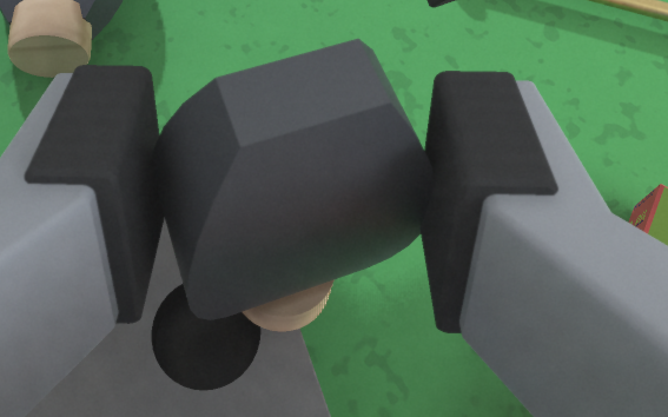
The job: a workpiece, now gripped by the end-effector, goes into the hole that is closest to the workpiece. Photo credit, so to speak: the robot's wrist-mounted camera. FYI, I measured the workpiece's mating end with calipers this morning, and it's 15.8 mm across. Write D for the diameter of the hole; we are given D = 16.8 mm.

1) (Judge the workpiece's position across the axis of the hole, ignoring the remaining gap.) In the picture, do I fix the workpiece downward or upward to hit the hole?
Fix it downward in the picture.
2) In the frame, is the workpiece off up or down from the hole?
up
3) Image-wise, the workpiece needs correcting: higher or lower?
Lower
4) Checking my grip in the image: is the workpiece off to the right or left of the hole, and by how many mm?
Right, 12 mm
